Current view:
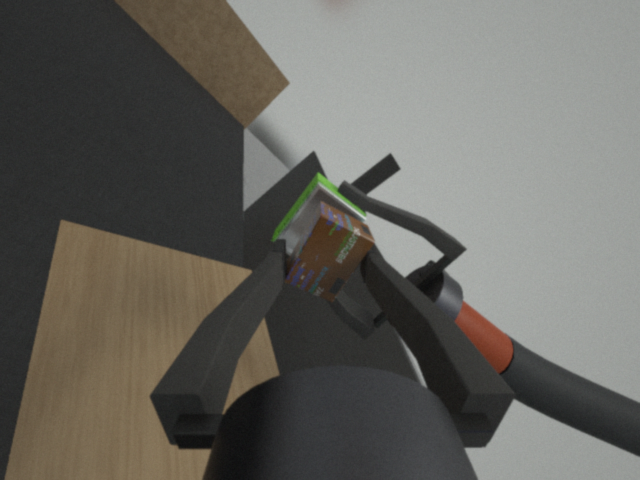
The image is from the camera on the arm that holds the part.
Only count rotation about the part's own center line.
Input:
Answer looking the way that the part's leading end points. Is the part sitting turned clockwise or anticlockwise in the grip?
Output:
clockwise
